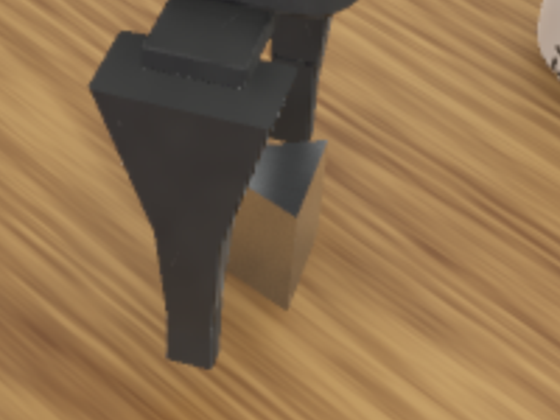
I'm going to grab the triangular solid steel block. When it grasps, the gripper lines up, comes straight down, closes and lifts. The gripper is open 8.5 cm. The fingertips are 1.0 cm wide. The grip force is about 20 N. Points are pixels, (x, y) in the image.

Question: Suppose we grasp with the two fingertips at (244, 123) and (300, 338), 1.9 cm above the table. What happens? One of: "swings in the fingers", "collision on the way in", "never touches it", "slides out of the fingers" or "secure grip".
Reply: secure grip
